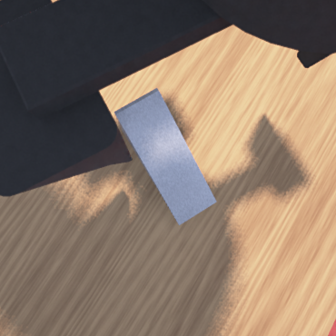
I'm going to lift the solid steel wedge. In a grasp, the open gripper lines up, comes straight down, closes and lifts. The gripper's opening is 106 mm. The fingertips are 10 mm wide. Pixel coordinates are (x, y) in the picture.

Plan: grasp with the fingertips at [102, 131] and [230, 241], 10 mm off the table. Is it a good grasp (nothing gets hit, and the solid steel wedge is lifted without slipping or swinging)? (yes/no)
no
